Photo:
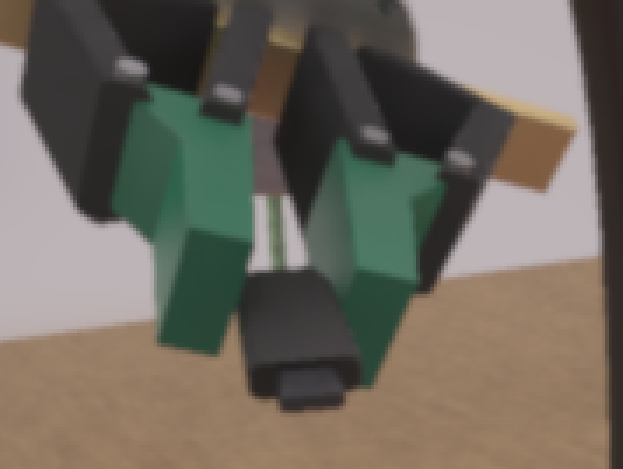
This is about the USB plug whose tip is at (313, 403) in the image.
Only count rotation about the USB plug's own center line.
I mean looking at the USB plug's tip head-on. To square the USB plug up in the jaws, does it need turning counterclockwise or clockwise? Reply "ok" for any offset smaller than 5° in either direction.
clockwise

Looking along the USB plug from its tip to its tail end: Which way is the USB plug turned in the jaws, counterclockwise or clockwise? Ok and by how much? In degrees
counterclockwise, 19°
